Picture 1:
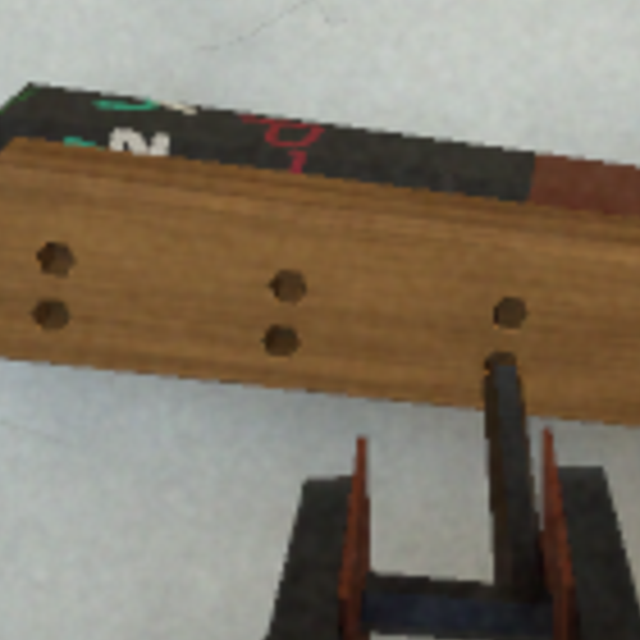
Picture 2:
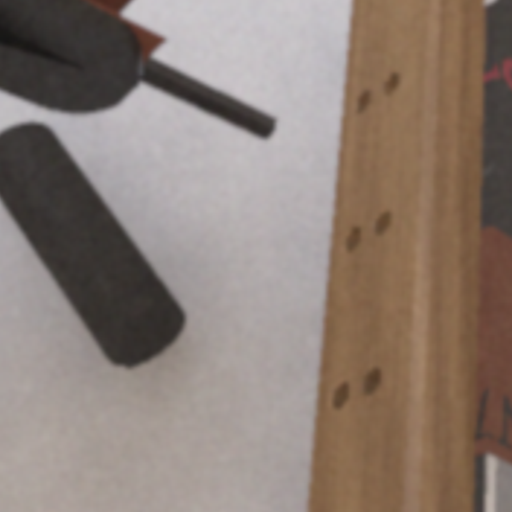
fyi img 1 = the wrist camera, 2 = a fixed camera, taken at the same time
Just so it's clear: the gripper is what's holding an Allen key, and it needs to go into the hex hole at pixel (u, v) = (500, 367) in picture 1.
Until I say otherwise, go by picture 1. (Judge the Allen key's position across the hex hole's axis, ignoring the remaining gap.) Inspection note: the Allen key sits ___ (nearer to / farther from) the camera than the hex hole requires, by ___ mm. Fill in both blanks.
Nearer to, 13.9 mm
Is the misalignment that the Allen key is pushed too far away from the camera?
No
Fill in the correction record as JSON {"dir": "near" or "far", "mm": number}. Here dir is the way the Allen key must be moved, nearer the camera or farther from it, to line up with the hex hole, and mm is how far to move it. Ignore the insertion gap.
{"dir": "far", "mm": 13.9}
